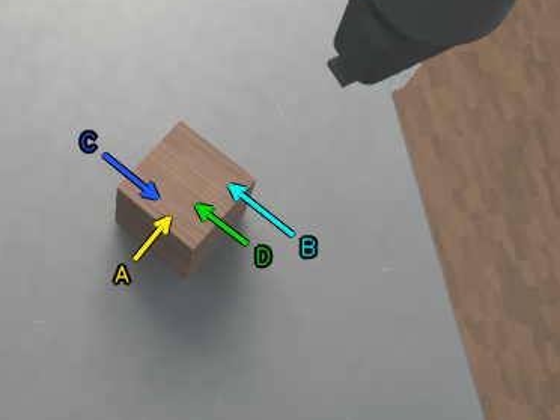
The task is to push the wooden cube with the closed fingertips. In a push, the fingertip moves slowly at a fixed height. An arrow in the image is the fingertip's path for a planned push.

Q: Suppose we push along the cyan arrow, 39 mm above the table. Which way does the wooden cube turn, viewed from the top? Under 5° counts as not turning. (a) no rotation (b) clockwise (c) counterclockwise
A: c
